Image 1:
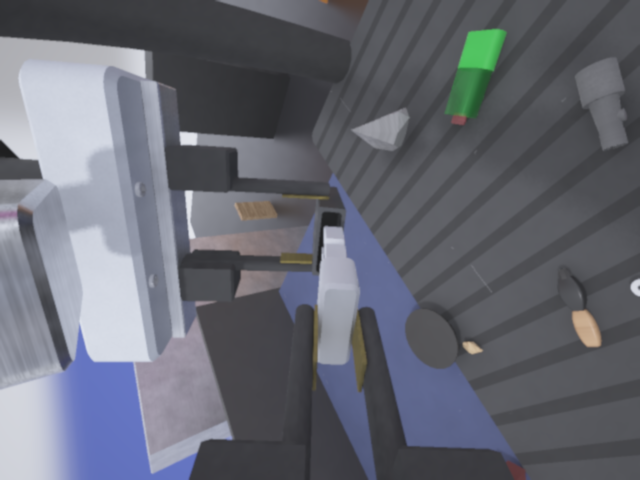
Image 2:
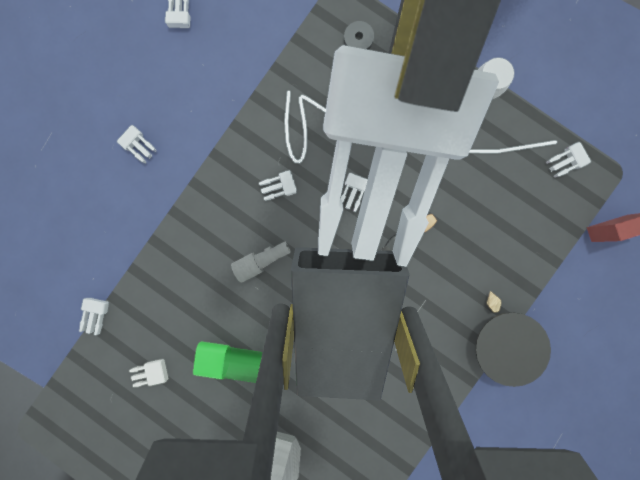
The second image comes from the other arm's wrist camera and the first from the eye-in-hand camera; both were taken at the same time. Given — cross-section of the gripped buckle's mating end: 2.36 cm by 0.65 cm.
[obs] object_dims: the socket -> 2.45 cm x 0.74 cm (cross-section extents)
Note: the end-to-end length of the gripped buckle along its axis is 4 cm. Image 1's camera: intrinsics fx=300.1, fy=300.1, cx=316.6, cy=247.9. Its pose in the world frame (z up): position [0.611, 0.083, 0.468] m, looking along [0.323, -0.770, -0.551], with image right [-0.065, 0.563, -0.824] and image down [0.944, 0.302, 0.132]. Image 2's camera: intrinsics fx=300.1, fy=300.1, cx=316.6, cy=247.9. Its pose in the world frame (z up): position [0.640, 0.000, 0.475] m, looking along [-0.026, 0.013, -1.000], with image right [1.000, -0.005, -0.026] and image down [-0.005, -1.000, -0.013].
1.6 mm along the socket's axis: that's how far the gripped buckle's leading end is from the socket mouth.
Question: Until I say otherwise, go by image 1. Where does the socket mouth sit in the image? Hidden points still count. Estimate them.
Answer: (328, 243)

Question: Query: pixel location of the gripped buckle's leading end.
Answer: (330, 252)

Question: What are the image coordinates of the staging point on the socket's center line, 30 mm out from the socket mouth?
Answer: (332, 279)

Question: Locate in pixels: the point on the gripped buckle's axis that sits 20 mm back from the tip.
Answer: (333, 284)

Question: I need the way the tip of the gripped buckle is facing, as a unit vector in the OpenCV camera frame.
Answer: [0.01, -0.48, 0.88]

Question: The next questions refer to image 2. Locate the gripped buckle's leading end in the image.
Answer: (361, 252)

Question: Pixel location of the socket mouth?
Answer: (349, 260)

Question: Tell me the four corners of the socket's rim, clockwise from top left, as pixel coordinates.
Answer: (300, 250), (397, 254), (403, 272), (297, 267)

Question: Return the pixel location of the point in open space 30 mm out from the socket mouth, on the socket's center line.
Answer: (360, 130)

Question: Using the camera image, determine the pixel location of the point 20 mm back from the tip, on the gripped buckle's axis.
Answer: (384, 173)

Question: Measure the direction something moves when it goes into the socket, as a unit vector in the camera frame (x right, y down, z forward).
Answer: [-0.01, 0.84, 0.55]

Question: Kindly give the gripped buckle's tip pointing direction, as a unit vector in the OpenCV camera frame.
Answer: [-0.15, 0.82, 0.55]

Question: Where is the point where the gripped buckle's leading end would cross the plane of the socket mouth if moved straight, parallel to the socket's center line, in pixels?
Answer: (361, 258)

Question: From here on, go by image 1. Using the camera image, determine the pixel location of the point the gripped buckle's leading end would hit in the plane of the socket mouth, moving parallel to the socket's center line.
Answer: (330, 251)

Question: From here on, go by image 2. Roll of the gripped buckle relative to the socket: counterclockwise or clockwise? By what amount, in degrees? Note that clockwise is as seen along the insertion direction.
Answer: 2 degrees counterclockwise

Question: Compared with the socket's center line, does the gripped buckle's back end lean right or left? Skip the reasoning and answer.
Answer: Right

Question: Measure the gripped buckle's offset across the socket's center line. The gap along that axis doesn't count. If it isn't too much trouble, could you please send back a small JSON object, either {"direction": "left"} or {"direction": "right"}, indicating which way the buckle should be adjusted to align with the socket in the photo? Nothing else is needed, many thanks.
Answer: {"direction": "left"}

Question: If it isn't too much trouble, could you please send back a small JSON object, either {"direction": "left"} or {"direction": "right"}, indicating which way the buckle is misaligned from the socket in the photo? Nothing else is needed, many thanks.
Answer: {"direction": "right"}

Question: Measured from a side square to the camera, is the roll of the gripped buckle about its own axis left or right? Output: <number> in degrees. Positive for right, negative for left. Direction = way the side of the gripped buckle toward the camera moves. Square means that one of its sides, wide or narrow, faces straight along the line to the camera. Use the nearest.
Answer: 15

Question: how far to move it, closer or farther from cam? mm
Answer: closer, 1.5 mm

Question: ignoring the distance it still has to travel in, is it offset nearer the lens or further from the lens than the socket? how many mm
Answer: further from the lens, 1.5 mm

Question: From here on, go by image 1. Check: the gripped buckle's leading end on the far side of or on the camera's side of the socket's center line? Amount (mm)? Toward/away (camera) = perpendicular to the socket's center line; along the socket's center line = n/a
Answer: 3.2 mm to the far side

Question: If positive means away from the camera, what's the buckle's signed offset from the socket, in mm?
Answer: +3.2 mm
